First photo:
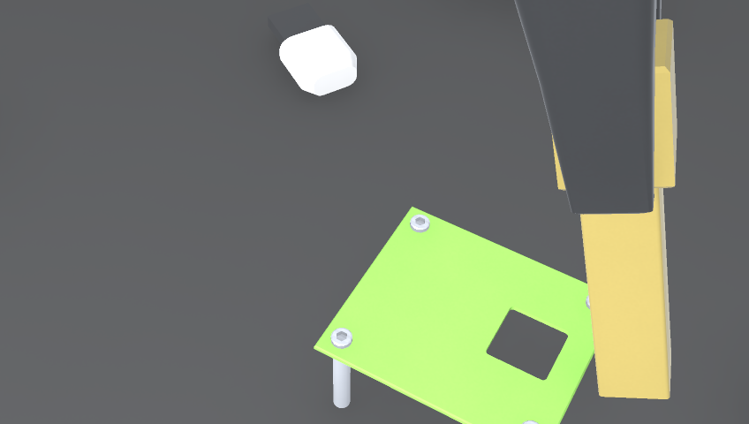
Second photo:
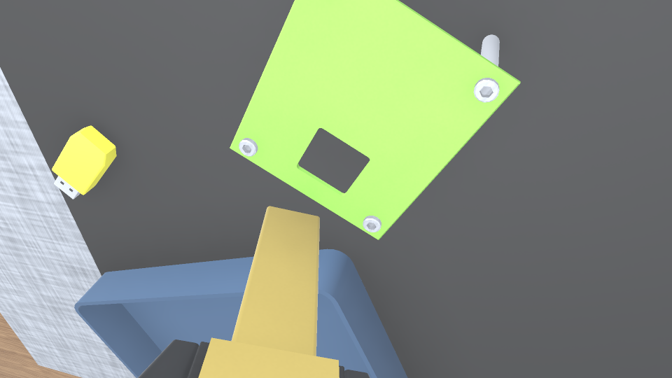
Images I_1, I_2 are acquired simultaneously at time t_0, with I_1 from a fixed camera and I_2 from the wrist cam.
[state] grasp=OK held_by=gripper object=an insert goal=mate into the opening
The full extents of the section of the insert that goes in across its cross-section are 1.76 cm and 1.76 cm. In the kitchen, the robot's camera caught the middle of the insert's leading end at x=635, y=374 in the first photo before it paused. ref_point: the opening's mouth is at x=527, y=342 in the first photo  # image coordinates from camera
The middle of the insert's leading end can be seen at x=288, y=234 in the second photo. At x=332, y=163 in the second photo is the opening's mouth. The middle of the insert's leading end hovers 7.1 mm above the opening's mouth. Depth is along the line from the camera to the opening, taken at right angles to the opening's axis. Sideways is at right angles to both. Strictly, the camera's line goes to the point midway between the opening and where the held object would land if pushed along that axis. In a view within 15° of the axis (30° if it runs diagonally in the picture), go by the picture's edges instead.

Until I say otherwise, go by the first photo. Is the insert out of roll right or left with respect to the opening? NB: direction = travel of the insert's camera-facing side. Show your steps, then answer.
Across its tip, its midline runs from x=601, y=372 to x=670, y=375
Matched to the opening, that would run from x=603, y=366 to x=669, y=381
So it's rolled about 16° right
Answer: Right

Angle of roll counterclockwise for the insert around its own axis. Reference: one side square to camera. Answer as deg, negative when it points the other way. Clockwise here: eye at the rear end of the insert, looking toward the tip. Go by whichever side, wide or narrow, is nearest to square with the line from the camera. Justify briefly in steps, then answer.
Across its tip, its midline runs from x=601, y=372 to x=670, y=375
Square to the camera, that would run from x=601, y=375 to x=670, y=372
So it's rolled about 6° clockwise
Answer: -6

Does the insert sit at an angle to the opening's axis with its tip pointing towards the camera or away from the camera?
Towards

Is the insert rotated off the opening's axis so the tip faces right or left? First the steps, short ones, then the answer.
Tip at x=635, y=374
30 mm back along its center line: x=628, y=283
If it were straight, that would be at x=664, y=310
The difference has a component of 41.3 px left
At about 4.3 px/mm, that's 41.3 / 4.3 = 9.6 mm
Its rear end leans asin(9.6 / 30) = 19° that way, so its tip points right
Answer: Right

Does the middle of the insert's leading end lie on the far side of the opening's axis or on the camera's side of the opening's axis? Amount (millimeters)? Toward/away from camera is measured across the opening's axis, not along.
Camera's side, 2.2 mm

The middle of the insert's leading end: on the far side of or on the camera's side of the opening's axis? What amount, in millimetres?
Camera's side, 2.2 mm

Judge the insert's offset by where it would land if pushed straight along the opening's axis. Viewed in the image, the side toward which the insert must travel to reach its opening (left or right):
Left
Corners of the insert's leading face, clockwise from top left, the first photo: x=603, y=350, x=671, y=352, x=669, y=399, x=598, y=396
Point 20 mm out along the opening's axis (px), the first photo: x=538, y=301
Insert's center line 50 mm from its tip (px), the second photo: x=272, y=339
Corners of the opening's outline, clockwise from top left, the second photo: x=319, y=126, x=371, y=159, x=343, y=197, x=295, y=167
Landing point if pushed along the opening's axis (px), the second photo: x=296, y=221
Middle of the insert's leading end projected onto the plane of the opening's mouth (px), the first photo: x=629, y=387

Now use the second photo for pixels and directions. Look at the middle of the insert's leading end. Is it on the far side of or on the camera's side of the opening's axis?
Far side

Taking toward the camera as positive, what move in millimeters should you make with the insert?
29.2 mm
